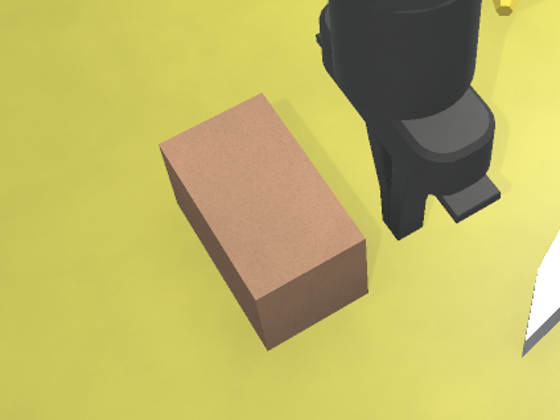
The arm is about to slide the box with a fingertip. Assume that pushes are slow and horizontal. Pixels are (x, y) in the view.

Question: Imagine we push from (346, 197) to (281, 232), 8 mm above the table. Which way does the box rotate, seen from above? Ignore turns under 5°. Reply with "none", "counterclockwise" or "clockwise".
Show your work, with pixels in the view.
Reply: In the view, it goes mostly left.
The center of mass is at (264, 219). Projected to the push's height, it's at (268, 240).
The push's line passes through the center of mass.
Pushing left, through the center of mass, slides it with almost no turn.
Answer: none
